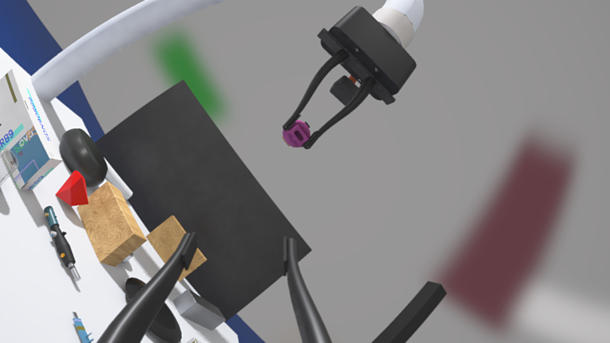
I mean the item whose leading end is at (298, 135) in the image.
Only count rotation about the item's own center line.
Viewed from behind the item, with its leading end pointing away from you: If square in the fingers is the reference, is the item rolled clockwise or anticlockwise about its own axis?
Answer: anticlockwise
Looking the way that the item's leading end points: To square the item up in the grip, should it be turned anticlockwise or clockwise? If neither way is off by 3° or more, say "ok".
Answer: clockwise
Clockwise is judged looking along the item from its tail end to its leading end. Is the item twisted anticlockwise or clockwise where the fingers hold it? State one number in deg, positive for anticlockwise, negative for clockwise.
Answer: 10
